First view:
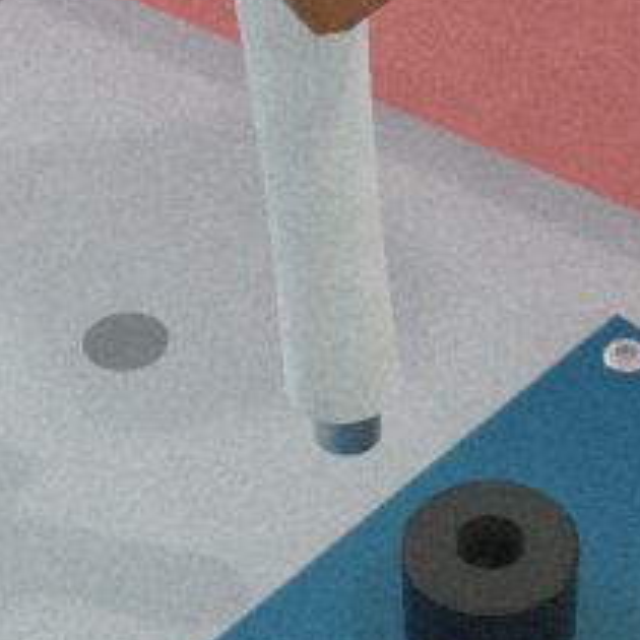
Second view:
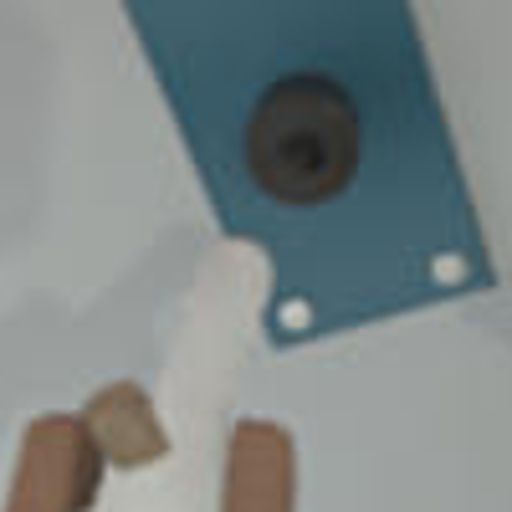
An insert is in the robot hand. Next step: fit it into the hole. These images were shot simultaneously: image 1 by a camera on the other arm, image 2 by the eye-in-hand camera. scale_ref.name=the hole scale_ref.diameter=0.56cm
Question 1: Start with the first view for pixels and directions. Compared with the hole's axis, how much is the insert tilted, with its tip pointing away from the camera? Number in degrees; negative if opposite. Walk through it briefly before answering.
Tip at (348, 433)
30 mm back along its center line: (310, 88)
If it were straight, that would be at (323, 97)
The difference has a component of 9.0 px further from the camera
At about 9.82 px/mm, that's 9.0 / 9.82 = 0.9 mm
Its back end leans asin(0.9 / 30) = 2° that way, so its tip points nearer to the camera
Answer: -2

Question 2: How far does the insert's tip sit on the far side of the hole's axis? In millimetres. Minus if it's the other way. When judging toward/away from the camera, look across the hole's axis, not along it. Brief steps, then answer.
The first view: tip at (348, 433), hole at (490, 542)
The second view: tip at (242, 254), hole at (301, 153)
Let g be the gap along the axis, d the offset away from the first view's camera, and s the offset to the right in the first view
s ≈ -10.5 mm
In the first view it looks 8.0 mm out along the axis: 0.66 g + 0.75 d + 0.04 s = 8.0
In the second view it looks -5.0 mm across the axis (right is positive): -0.96 d + 0.3 s = -5.0
Solving: g = 10.6 mm, d = 1.9 mm
Answer: 1.9

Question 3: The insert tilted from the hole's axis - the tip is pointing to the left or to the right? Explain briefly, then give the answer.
Tip at (348, 433)
30 mm back along its center line: (310, 88)
If it were straight, that would be at (323, 97)
The difference has a component of 13.1 px to the left
At about 16.05 px/mm, that's 13.1 / 16.05 = 0.8 mm
Its back end leans asin(0.8 / 30) = 2° that way, so its tip points to the right
Answer: Right
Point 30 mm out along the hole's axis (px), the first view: (491, 245)
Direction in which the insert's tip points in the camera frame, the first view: [0.00, 0.64, 0.77]
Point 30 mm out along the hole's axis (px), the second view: (285, 260)
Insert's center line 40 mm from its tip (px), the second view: (181, 448)
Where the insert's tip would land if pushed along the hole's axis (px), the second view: (250, 218)
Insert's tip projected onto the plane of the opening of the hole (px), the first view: (355, 526)

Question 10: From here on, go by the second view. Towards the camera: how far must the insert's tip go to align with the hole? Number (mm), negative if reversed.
9.6

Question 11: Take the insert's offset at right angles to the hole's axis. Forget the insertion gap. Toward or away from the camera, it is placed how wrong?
Too far away from the camera
